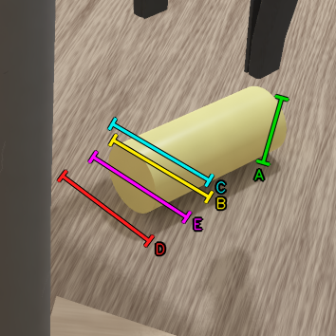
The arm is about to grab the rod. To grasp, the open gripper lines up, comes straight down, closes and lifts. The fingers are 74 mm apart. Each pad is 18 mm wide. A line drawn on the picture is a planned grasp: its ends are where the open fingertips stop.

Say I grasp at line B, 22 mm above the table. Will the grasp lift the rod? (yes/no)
yes
